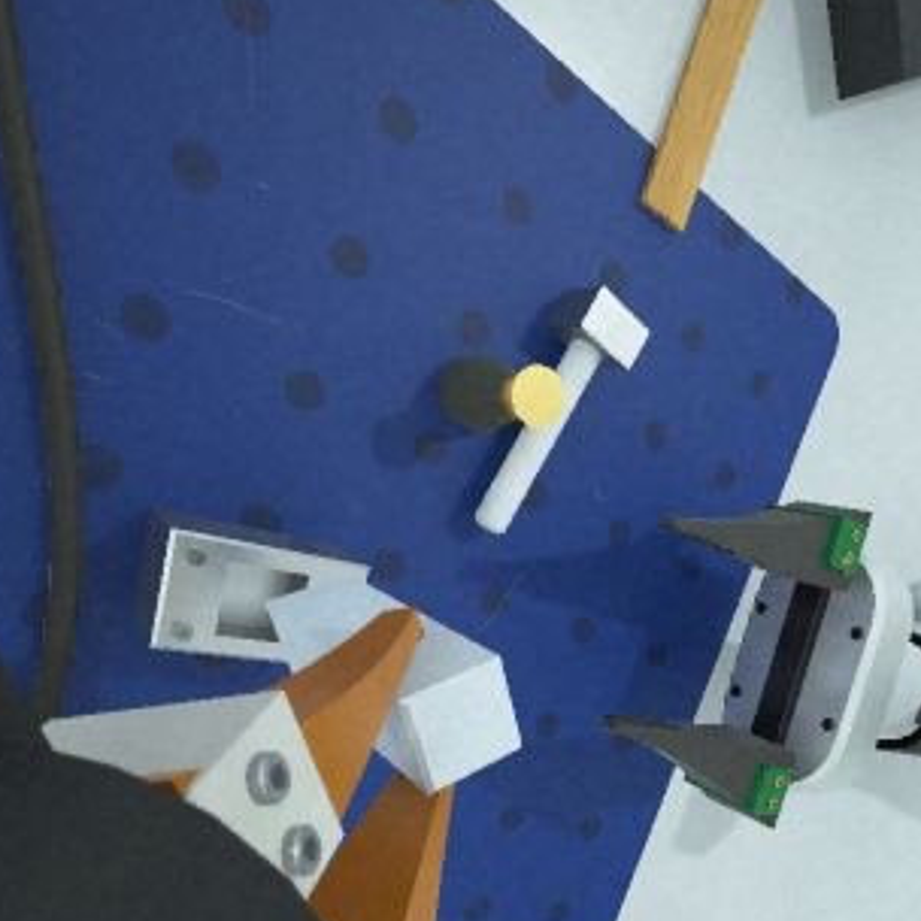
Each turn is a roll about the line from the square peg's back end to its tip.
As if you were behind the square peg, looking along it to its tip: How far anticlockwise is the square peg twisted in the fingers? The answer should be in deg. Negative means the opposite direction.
0
